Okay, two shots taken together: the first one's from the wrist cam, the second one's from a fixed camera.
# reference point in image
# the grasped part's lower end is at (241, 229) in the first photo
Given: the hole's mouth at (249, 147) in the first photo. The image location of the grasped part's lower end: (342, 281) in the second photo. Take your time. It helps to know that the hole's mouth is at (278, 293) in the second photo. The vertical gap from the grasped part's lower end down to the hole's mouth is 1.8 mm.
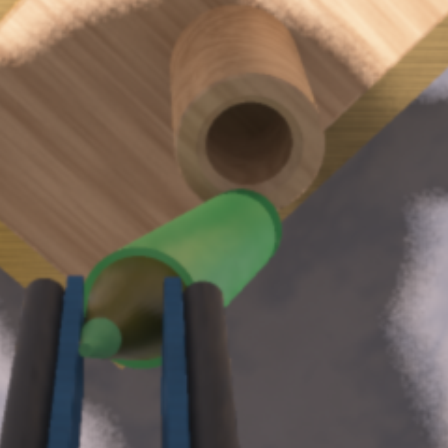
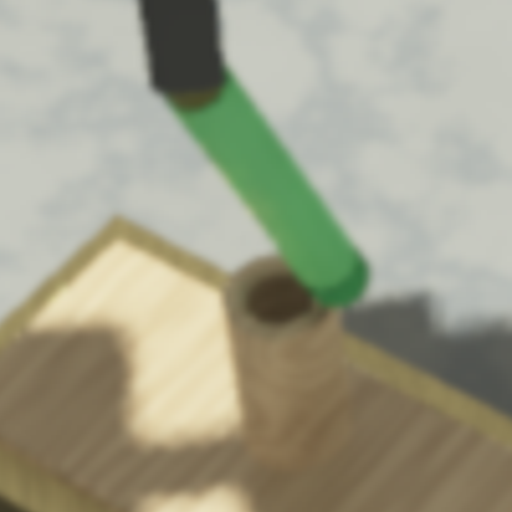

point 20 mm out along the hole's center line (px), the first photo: (259, 200)
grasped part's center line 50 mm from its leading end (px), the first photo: (179, 277)
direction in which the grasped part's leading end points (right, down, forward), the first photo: [0.20, -0.17, 0.96]
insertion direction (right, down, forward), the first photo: [0.01, -0.45, 0.89]
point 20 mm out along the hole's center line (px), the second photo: (268, 218)
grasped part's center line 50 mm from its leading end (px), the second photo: (244, 148)
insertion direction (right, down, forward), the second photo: [-0.01, 0.72, 0.69]
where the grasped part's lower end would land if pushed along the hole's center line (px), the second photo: (343, 288)
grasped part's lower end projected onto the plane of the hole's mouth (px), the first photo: (240, 224)

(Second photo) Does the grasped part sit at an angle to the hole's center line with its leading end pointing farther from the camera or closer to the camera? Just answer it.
farther

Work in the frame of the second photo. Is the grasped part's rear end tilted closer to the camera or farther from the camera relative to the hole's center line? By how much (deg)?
closer, 12.1°

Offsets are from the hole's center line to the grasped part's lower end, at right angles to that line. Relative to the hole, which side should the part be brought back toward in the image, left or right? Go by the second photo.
Left

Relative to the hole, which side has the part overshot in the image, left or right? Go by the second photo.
Right

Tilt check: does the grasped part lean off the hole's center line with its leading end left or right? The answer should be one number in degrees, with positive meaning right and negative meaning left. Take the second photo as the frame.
16.0

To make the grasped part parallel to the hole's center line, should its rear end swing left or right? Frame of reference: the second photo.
right
